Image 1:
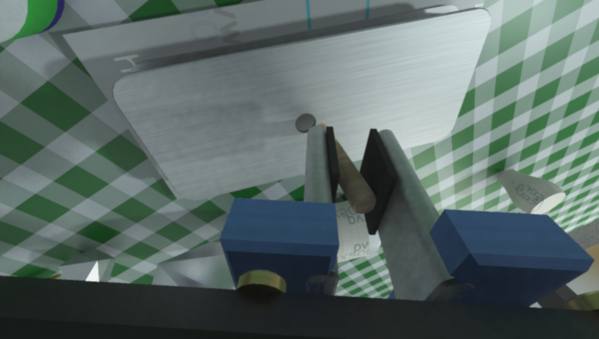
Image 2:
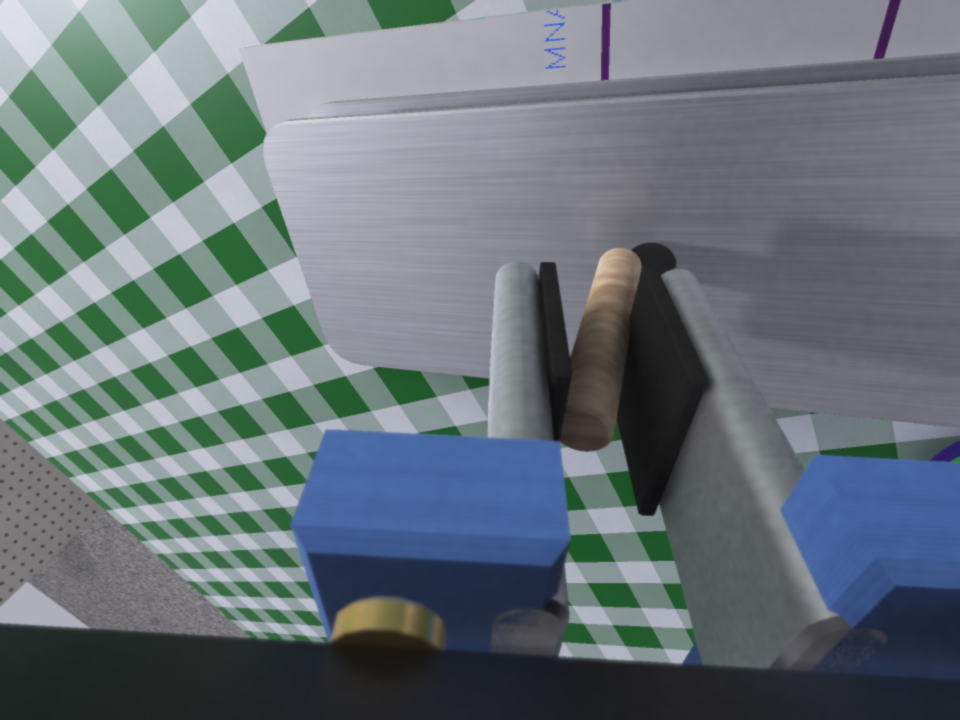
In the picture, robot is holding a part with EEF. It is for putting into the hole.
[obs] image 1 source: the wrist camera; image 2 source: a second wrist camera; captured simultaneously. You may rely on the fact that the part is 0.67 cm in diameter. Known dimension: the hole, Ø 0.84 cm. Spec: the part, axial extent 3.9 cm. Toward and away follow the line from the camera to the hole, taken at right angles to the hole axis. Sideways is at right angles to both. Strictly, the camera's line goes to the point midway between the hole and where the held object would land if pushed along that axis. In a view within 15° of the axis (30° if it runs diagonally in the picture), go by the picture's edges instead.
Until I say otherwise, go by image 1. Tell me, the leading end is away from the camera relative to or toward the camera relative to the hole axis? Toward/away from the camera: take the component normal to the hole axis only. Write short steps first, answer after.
Image 1: leading end at (320, 131), hole at (305, 123)
Image 2: leading end at (619, 265), hole at (649, 265)
Let g be the gap along the axis, d the offset away from image 1's camera, and s the offset to the right in image 1
s ≈ 3.4 mm
In image 1 it looks 5.2 mm out along the axis: 0.51 g + 0.86 d - 0.03 s = 5.2
In image 2 it looks 0.4 mm out along the axis: 0.45 g - 0.82 d + 0.37 s = 0.4
Solving: g = 4.5 mm, d = 3.5 mm
=> away
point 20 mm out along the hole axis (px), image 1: (320, 151)
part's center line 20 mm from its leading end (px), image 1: (339, 161)
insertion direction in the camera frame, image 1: [-0.22, -0.61, 0.76]
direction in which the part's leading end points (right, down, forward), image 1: [-0.22, -0.61, 0.76]
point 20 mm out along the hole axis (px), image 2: (640, 331)
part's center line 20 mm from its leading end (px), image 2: (604, 333)
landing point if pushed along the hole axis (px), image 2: (622, 253)
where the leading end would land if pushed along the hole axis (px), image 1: (317, 125)
